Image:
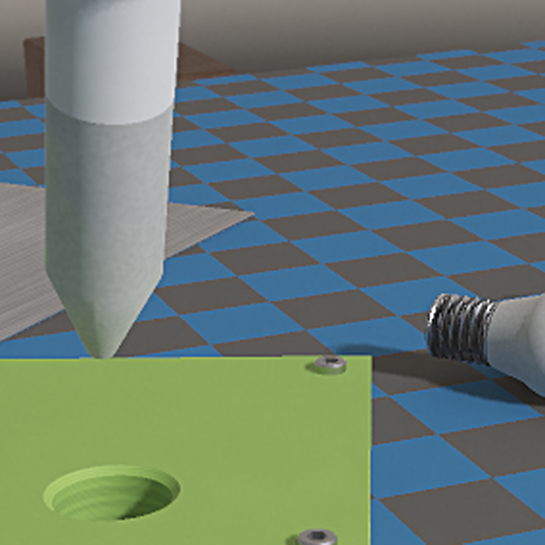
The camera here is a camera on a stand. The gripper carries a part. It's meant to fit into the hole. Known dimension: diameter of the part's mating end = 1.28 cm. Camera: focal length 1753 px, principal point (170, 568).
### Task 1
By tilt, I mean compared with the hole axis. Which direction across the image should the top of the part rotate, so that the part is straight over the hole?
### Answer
Left
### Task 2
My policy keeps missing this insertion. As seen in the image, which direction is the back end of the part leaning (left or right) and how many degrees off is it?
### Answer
Right, 5 degrees
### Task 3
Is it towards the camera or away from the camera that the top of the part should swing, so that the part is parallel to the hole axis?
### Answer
away
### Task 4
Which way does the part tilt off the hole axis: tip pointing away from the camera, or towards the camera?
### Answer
away
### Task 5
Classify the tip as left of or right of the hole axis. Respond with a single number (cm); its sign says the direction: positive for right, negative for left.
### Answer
-0.01
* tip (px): (101, 350)
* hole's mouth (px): (111, 491)
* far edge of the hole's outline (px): (110, 468)
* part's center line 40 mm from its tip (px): (112, 22)
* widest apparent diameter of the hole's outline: 121 px
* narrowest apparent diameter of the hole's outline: 49 px
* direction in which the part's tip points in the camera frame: [-0.06, 0.71, 0.71]
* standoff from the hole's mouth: 1.72 cm
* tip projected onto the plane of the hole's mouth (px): (110, 489)
